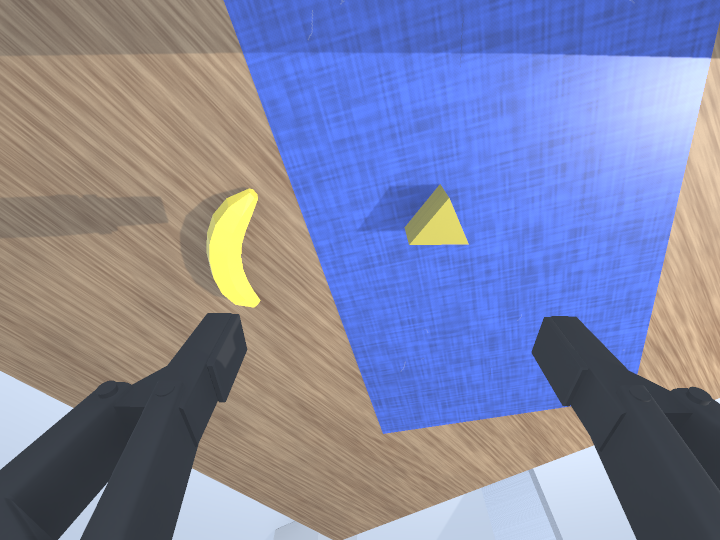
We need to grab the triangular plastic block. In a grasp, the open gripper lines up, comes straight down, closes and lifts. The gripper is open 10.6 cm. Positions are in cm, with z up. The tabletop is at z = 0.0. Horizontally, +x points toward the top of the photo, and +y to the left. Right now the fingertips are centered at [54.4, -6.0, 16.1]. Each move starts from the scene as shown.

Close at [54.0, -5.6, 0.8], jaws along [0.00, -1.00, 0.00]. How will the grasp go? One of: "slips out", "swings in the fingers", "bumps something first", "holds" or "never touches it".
bumps something first

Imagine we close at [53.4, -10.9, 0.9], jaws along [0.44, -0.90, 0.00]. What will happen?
It's held firmly, and lifts cleanly.

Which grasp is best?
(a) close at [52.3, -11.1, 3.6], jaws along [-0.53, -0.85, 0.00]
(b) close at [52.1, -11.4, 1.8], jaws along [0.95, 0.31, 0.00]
(b)
